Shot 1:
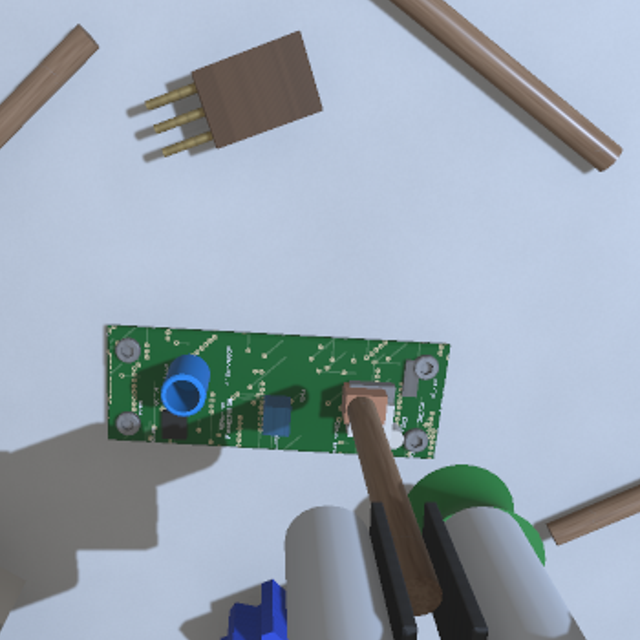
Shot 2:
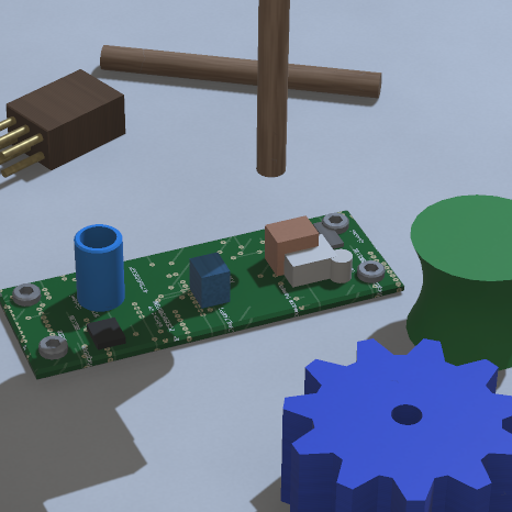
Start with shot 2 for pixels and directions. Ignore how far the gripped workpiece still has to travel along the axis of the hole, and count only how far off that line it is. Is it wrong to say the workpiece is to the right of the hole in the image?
No
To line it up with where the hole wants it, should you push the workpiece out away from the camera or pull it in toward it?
Pull in
